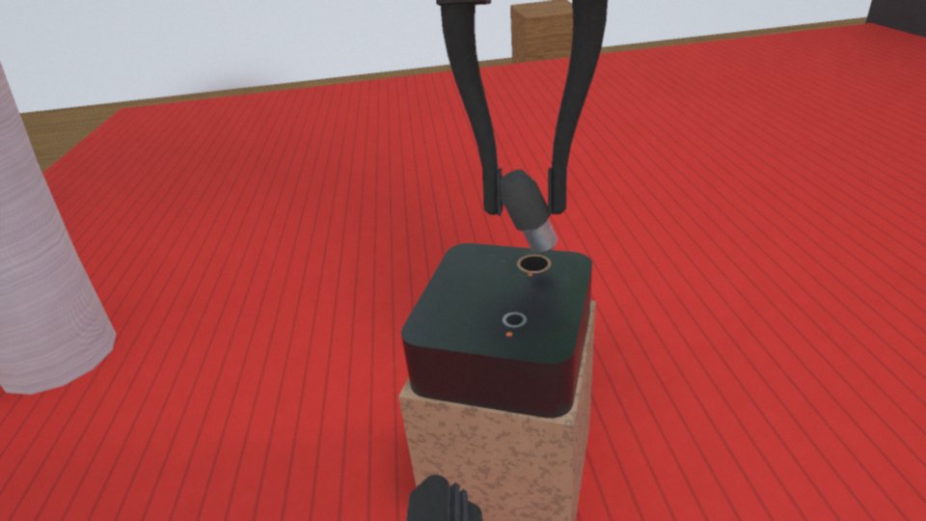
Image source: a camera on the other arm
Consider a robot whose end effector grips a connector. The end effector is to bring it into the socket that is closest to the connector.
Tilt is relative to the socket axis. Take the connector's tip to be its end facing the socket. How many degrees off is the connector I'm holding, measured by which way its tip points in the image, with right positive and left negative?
22°
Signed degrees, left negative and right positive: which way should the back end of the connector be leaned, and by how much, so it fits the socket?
+22°
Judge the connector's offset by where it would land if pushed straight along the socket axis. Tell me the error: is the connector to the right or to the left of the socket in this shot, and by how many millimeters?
To the right, 5.0 millimeters
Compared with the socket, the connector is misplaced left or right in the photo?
Right
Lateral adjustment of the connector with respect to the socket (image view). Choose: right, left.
Left
